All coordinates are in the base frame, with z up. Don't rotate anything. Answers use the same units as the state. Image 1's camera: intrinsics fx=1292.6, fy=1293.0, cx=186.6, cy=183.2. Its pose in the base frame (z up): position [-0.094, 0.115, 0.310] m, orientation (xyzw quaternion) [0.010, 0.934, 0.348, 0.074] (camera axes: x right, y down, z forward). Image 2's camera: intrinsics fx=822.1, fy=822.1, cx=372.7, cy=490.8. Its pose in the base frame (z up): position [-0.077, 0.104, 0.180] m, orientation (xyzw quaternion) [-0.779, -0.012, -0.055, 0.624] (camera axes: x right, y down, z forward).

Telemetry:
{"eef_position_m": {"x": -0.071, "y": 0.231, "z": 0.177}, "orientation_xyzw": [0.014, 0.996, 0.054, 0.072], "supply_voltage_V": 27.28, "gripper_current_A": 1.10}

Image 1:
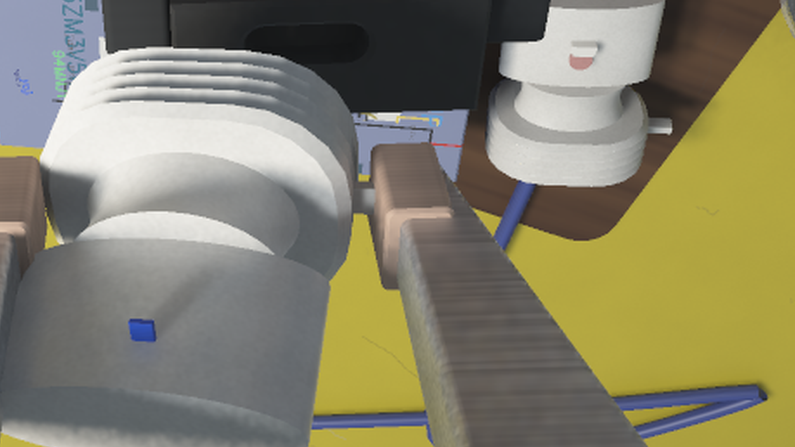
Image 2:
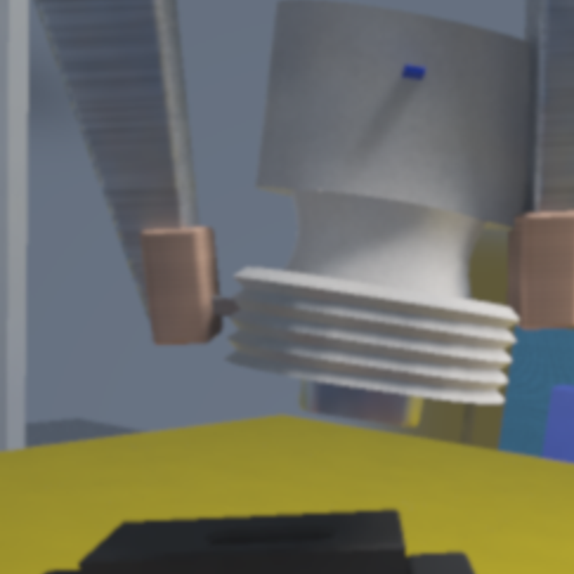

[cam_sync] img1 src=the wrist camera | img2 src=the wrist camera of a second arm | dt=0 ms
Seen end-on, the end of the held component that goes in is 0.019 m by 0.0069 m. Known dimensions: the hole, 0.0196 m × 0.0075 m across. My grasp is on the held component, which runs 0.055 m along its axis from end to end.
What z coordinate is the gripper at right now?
0.177
